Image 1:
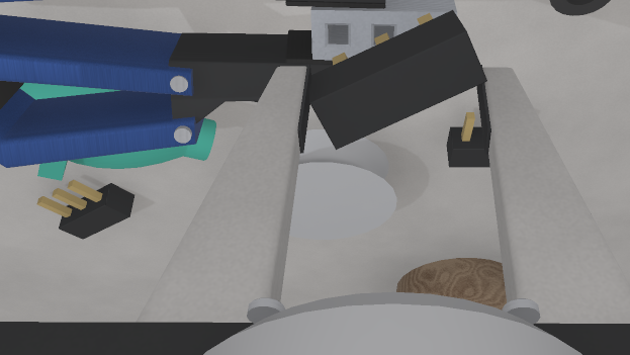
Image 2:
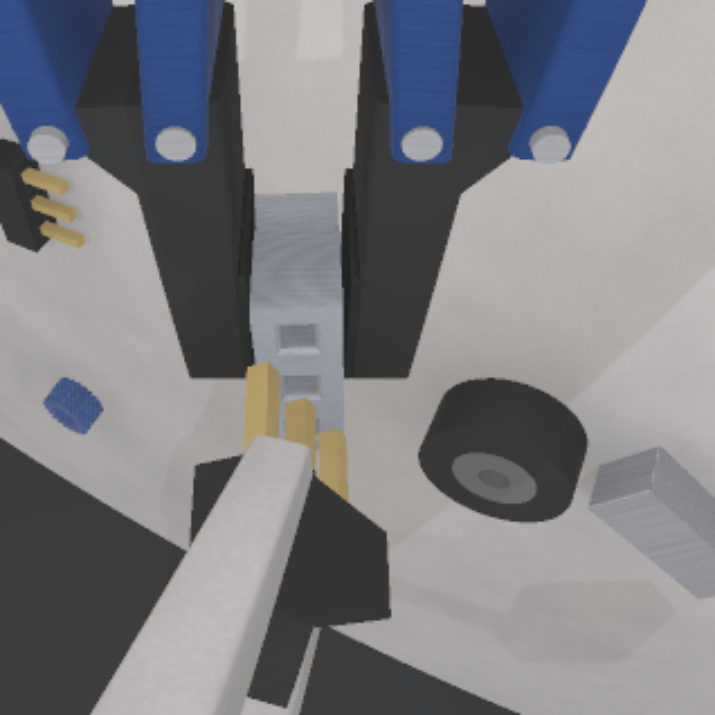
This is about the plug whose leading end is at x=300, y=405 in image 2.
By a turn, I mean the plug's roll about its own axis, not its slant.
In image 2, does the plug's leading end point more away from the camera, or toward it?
Away
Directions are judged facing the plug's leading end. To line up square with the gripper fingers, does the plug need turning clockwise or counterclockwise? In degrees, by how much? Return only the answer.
24° counterclockwise
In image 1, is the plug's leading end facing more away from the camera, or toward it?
Away
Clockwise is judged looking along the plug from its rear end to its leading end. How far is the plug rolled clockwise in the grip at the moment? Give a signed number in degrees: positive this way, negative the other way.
-24
